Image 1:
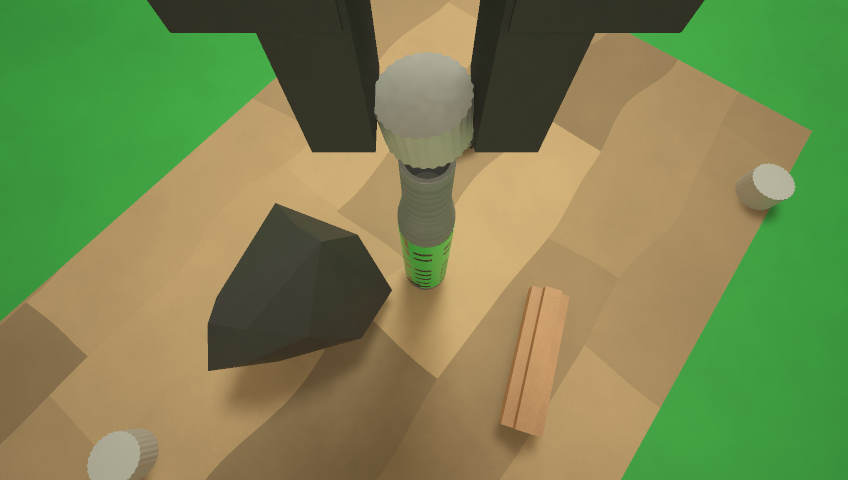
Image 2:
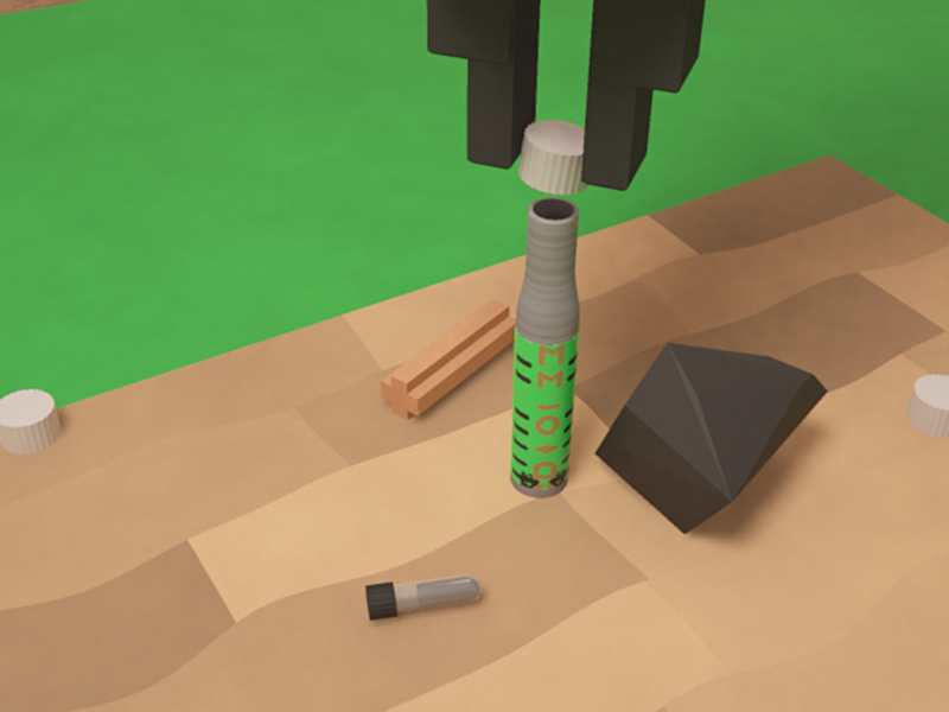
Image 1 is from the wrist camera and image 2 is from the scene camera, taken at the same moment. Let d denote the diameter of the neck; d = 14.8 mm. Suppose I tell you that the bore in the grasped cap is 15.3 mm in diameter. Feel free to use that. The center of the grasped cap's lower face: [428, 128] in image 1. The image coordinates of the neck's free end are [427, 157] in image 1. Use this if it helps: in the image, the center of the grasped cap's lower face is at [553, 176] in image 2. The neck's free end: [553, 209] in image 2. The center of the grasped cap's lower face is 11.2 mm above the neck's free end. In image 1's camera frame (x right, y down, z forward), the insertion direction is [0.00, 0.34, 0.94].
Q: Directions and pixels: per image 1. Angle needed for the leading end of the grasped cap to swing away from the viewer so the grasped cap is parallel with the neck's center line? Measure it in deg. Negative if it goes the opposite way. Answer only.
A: -2
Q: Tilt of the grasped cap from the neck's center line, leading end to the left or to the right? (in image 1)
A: right
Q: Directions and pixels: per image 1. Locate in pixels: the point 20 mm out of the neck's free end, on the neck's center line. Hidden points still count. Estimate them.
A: [428, 105]
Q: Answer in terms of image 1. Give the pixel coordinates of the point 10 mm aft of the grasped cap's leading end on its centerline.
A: [423, 100]
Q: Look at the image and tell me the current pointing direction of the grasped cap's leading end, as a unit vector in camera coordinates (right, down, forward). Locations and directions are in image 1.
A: [0.11, 0.30, 0.95]
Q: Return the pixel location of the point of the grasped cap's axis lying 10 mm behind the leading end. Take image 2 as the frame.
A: [560, 144]
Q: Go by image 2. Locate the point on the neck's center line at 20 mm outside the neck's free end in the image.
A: [556, 147]
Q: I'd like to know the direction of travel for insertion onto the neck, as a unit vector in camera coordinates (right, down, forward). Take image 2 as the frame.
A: [-0.01, 0.80, 0.60]
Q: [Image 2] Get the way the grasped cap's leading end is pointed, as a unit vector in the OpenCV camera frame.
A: [-0.13, 0.79, 0.60]
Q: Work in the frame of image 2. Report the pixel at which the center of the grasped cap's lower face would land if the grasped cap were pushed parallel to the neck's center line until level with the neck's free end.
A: [552, 210]
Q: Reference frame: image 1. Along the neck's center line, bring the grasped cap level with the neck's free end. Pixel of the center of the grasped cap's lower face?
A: [428, 154]
